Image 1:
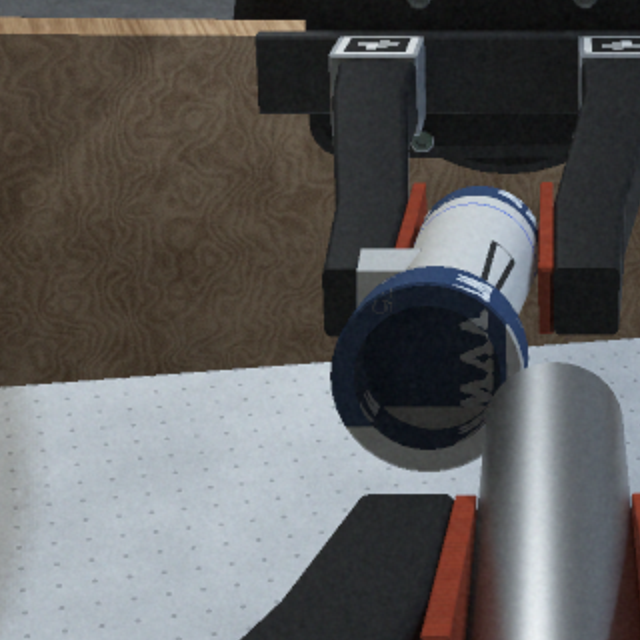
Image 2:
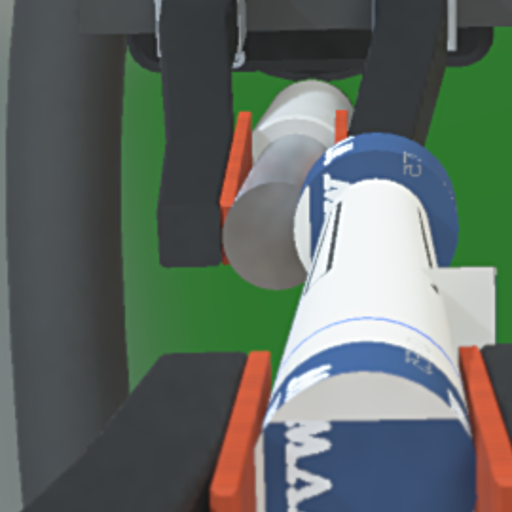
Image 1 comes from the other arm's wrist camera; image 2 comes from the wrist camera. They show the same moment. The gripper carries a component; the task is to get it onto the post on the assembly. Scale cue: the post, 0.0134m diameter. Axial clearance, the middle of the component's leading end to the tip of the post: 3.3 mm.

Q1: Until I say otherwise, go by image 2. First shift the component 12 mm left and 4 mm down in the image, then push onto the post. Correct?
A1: Not yet. Tilt the component's rear end 9 deg up in the image, pivoting on its leading end. Then make that move, and guide it straight on.
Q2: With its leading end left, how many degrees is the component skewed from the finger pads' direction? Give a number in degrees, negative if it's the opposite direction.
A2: -2
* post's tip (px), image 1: (554, 426)
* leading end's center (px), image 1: (427, 378)
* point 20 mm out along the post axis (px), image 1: (554, 343)
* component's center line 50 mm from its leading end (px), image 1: (469, 273)
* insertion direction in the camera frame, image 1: [0.03, 0.25, -0.97]
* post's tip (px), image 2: (276, 235)
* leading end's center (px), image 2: (377, 208)
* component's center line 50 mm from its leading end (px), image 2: (369, 382)
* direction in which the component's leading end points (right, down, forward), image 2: [-0.01, -0.16, 0.99]
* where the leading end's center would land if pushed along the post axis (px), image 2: (377, 204)
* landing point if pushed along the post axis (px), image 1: (424, 393)
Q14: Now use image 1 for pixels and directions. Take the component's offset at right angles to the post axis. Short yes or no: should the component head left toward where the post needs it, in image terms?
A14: No
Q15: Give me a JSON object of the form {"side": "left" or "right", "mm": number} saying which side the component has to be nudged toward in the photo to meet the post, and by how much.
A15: {"side": "right", "mm": 13}
